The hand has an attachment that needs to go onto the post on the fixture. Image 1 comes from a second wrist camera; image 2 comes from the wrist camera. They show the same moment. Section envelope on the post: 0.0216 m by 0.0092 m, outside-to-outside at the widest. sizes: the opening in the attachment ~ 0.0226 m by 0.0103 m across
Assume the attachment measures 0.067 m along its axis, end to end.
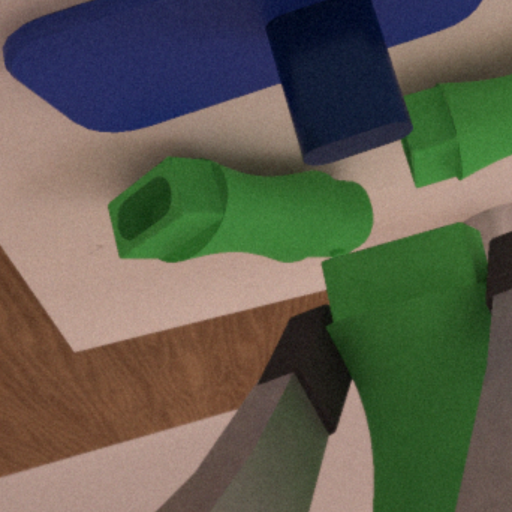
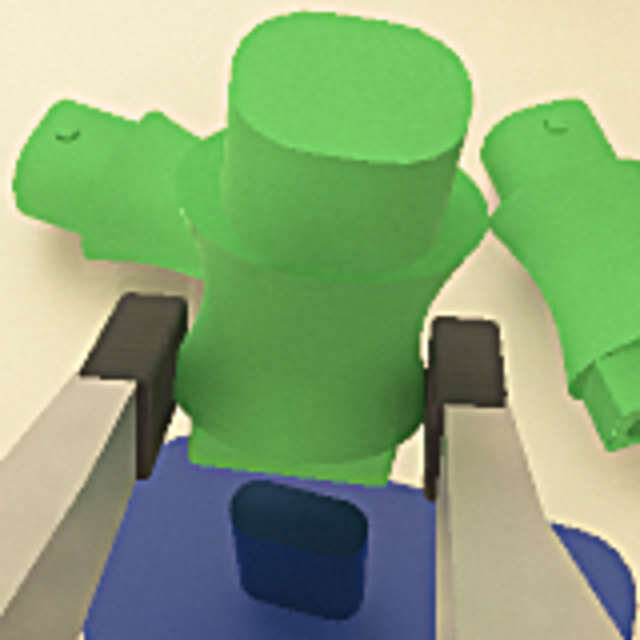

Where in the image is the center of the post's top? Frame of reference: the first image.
[358, 144]
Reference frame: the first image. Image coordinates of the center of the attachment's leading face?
[402, 245]
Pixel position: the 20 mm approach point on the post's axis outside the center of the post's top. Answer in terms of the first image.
[388, 242]
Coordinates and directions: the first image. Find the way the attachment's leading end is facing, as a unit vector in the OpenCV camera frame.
[-0.24, -0.96, 0.17]
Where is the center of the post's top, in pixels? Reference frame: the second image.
[298, 518]
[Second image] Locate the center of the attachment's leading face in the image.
[293, 428]
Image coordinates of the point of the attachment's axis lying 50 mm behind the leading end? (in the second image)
[333, 195]
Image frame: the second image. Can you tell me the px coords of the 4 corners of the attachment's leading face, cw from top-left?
[203, 370], [393, 394], [387, 488], [186, 464]
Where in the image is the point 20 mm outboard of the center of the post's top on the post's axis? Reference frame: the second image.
[296, 460]
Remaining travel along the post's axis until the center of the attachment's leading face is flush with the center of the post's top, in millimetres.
20.1 mm
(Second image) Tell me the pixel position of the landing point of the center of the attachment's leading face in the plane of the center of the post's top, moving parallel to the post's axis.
[296, 488]
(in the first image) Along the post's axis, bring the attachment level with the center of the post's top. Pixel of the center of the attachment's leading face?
[371, 149]
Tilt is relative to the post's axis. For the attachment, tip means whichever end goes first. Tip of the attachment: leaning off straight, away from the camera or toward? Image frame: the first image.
Toward
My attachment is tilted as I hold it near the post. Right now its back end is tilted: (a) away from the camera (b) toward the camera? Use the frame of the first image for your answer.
a
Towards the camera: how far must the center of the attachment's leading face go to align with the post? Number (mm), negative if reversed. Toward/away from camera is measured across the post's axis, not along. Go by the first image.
4.4
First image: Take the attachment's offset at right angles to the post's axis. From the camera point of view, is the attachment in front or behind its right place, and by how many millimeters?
Behind, 4.4 mm
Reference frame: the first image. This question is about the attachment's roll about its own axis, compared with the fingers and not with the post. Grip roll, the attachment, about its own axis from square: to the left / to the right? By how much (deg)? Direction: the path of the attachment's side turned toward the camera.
0 degrees
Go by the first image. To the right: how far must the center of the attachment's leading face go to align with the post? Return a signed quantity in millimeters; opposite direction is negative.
-2.1
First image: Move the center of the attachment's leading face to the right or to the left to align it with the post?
Left
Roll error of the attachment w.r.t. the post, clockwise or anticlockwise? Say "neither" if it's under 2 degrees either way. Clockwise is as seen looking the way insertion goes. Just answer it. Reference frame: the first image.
Anticlockwise
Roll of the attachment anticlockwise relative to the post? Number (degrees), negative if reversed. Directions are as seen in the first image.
11
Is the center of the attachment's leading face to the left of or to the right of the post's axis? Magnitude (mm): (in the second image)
Left, 0.2 mm
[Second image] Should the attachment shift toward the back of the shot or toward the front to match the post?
Toward the front
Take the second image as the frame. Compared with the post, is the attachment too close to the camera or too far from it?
Too far
